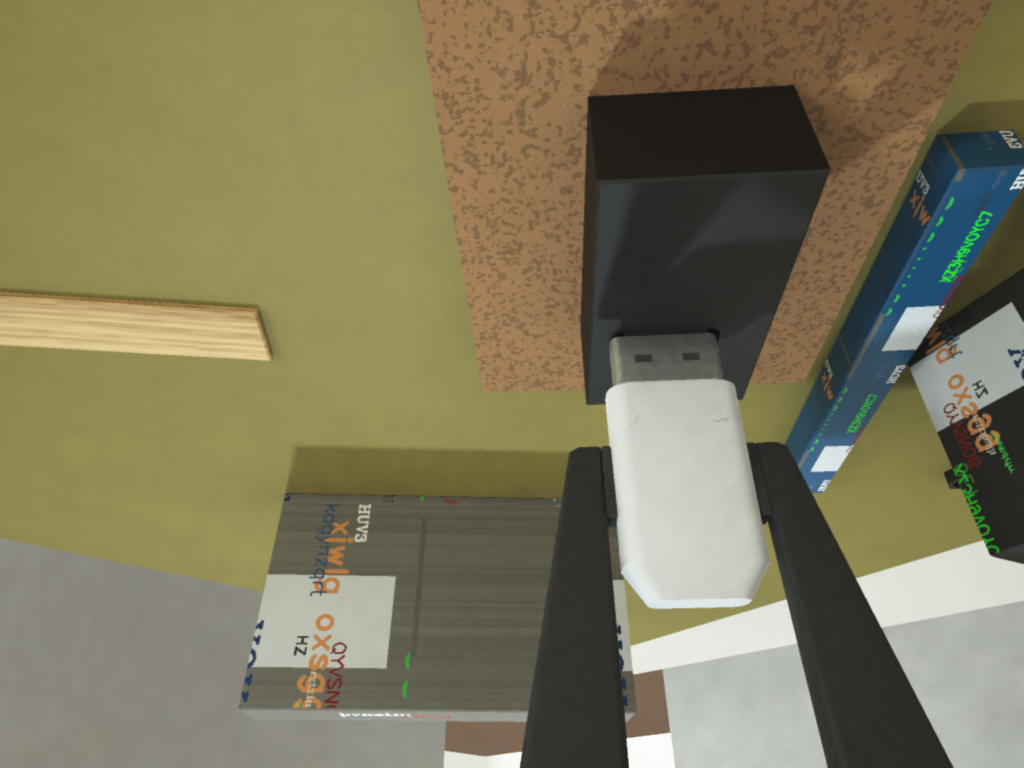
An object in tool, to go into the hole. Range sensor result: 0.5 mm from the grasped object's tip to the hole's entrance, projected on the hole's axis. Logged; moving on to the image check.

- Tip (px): (661, 342)
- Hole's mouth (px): (666, 340)
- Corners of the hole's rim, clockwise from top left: (614, 332), (722, 328), (716, 347), (612, 351)
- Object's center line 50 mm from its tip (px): (696, 585)
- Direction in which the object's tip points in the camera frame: [-0.01, -0.87, 0.49]
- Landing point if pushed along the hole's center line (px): (661, 340)
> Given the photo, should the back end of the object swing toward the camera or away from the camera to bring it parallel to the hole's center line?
Toward
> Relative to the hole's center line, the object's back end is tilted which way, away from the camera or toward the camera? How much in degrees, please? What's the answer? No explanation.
Away, 6°
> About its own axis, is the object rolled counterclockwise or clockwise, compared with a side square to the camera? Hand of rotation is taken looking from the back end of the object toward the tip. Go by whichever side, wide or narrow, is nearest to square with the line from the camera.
Clockwise
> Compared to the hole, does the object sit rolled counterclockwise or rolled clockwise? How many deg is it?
0°
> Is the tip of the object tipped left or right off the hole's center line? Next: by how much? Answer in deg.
Right, 1°
